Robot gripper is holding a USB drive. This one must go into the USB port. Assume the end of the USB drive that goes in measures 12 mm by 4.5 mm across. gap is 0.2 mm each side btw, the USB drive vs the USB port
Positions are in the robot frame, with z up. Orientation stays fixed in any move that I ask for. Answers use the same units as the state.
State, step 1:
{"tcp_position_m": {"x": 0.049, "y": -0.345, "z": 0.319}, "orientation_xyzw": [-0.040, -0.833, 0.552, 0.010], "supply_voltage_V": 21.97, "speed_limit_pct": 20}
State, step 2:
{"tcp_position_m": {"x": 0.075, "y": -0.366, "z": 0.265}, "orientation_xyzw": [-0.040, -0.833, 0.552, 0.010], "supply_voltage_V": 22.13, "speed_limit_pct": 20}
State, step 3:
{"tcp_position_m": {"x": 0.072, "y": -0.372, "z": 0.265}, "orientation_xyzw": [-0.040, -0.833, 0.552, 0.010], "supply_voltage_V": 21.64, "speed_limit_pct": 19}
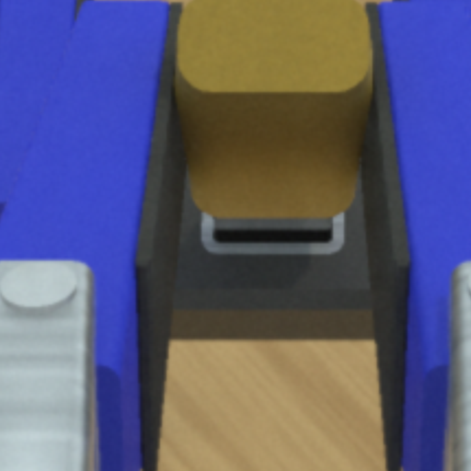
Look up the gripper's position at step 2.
{"x": 0.075, "y": -0.366, "z": 0.265}
